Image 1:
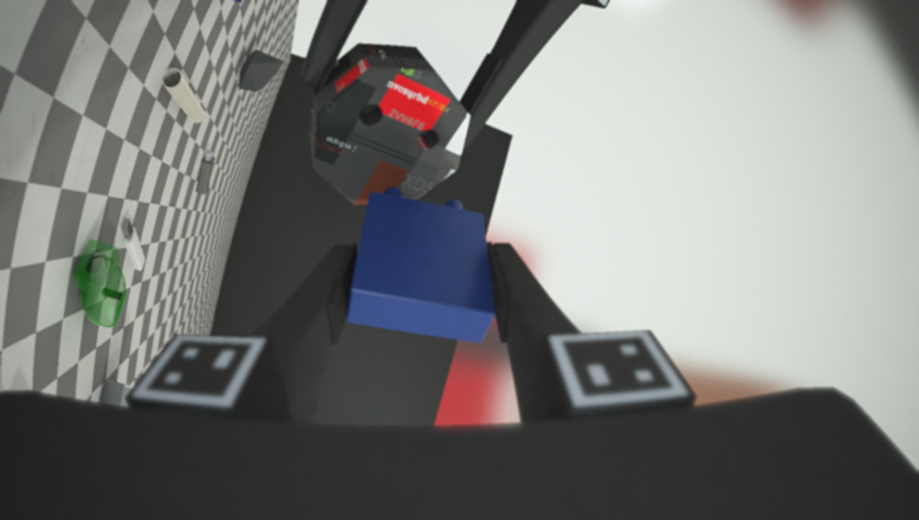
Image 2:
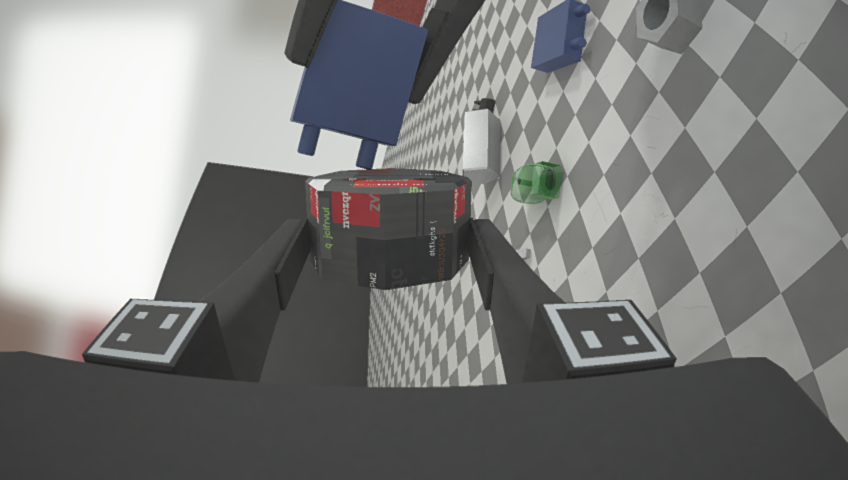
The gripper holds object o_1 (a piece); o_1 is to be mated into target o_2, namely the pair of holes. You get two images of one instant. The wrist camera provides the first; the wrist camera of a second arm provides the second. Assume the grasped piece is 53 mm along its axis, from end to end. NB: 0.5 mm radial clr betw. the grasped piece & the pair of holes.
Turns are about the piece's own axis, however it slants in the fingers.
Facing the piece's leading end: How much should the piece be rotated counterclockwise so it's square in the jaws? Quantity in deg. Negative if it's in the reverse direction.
-14.6
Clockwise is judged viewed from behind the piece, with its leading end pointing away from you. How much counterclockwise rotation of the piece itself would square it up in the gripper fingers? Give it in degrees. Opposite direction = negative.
14.6
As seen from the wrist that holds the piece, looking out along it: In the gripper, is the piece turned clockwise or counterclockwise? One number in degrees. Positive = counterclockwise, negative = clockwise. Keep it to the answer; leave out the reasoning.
-14.6
